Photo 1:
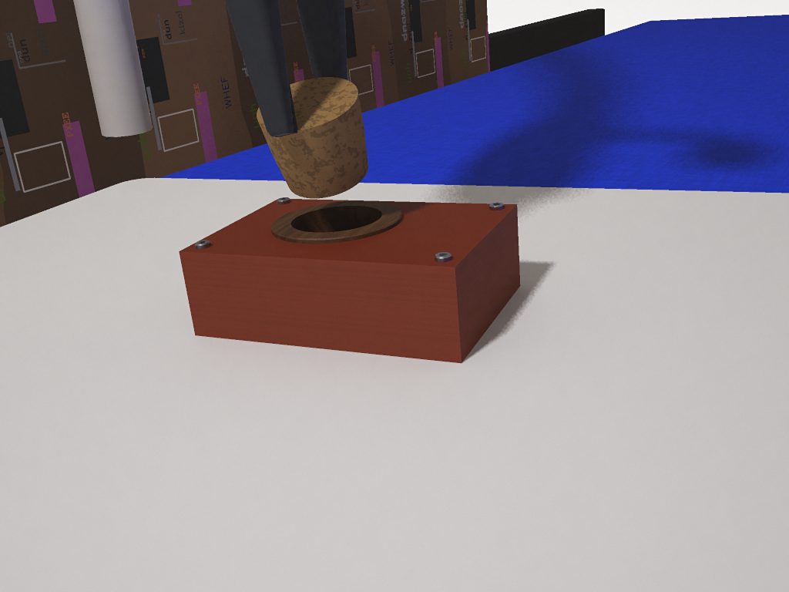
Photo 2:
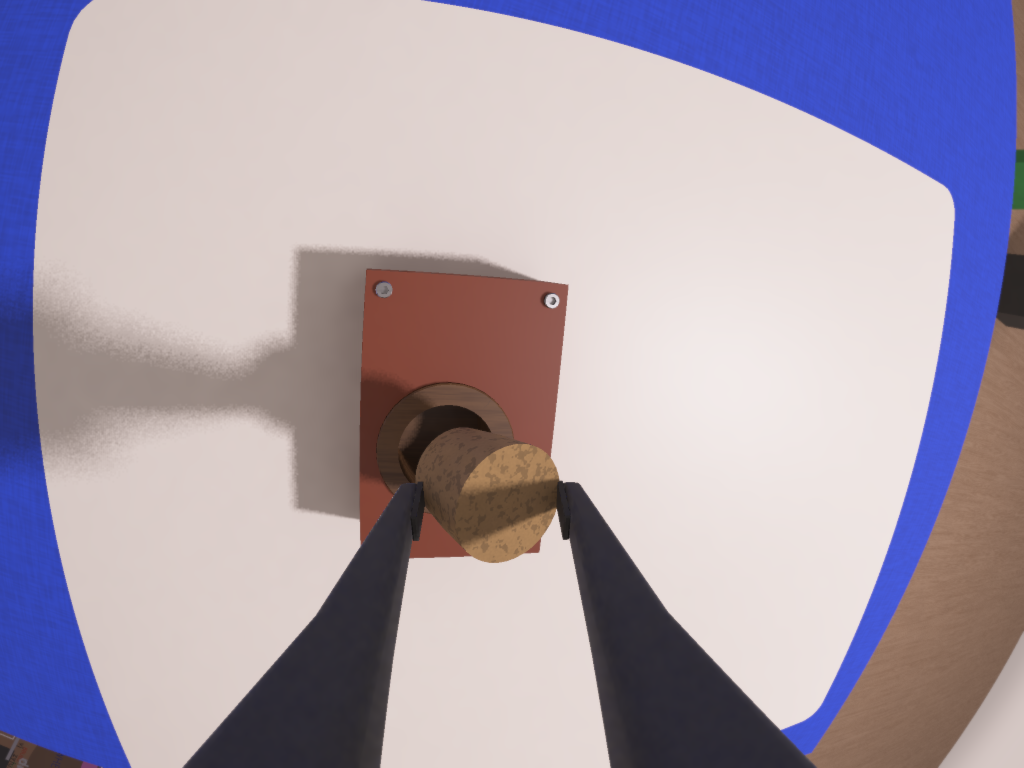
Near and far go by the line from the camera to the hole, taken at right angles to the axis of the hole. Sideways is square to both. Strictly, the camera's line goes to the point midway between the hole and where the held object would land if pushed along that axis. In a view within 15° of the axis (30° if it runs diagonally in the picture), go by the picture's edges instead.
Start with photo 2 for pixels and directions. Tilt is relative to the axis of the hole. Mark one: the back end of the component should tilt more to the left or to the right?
left

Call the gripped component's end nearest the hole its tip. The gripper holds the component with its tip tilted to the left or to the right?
The tip is tilted to the left.

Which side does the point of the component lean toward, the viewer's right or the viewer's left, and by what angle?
The viewer's left, 19.0°

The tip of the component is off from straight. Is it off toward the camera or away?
toward

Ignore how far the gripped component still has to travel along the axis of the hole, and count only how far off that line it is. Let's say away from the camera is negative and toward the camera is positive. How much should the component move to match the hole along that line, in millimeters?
+1.1 mm

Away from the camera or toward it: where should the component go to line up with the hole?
Toward it
